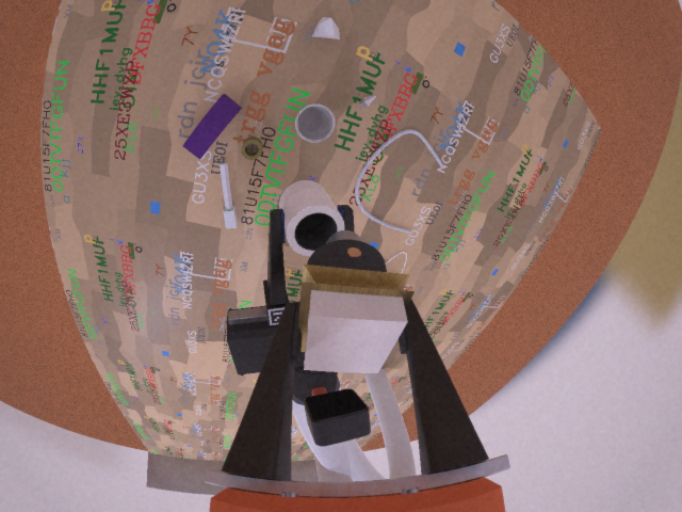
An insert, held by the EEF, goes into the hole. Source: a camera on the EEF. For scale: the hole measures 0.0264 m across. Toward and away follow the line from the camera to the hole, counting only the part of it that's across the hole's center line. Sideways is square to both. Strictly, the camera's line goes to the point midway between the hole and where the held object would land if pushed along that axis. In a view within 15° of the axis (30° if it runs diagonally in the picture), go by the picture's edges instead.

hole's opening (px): (316, 232)
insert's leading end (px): (344, 242)
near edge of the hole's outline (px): (307, 216)
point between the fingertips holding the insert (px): (347, 301)
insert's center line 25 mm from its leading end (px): (346, 271)
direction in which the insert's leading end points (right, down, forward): [-0.01, -0.65, 0.76]
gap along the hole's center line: 10.6 mm
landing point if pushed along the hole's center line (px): (339, 234)
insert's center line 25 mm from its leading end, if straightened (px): (358, 267)
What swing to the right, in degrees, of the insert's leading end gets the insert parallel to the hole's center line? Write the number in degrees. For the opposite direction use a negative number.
-16
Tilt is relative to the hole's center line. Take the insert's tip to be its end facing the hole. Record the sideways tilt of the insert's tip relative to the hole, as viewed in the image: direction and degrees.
Right, 16°
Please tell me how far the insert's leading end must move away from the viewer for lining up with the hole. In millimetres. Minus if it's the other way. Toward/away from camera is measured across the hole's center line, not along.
-9.4
